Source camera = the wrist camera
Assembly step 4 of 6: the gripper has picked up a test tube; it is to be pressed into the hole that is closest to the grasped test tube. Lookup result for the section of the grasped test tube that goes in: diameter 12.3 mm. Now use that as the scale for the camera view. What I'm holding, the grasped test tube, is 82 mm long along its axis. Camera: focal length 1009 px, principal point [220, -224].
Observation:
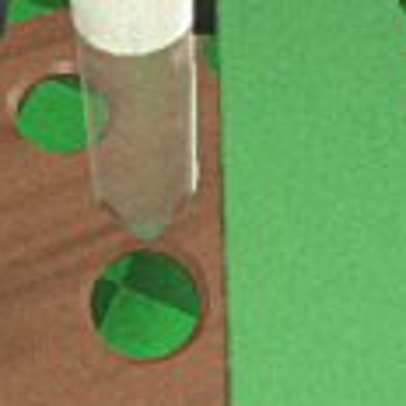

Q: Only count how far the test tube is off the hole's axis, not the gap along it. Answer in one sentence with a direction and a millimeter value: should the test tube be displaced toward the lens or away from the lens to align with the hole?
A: It should be displaced 4.1 mm toward the lens.

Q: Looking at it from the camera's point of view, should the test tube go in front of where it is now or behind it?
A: front

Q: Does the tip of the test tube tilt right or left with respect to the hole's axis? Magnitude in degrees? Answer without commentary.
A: right, 6°
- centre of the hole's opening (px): [145, 296]
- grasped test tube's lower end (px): [148, 227]
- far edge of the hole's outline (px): [151, 244]
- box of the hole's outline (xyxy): [90, 243, 199, 353]
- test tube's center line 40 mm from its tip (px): [133, 9]
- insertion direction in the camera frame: [-0.11, 0.81, 0.58]
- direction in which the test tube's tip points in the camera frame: [0.00, 0.81, 0.58]
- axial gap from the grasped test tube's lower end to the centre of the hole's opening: 8.5 mm
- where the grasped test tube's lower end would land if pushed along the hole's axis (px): [144, 264]
